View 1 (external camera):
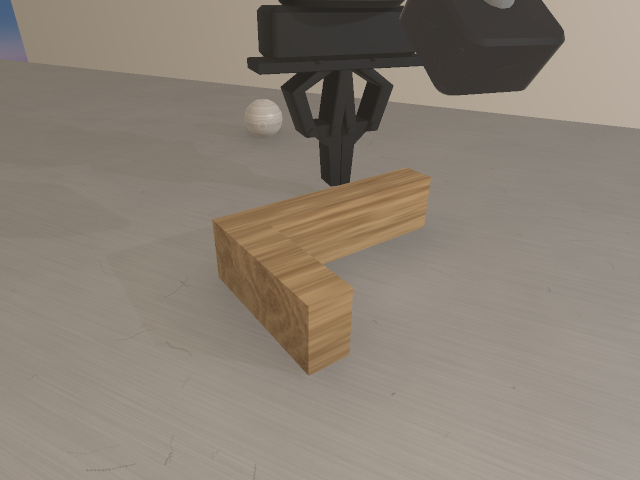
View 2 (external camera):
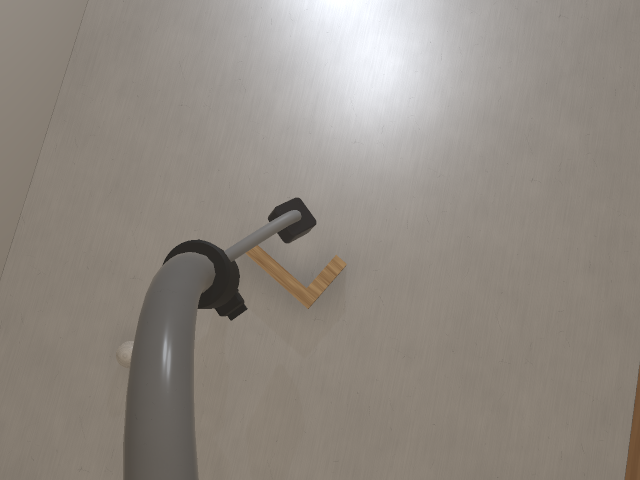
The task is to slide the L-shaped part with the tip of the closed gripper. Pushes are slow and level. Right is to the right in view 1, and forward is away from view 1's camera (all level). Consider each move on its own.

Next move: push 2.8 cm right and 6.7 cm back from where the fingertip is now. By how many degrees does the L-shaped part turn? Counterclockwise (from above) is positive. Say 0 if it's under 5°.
-23

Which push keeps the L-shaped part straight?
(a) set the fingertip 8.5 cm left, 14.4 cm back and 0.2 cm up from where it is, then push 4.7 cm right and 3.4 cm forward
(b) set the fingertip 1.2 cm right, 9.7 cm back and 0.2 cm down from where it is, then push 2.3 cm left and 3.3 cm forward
(a)
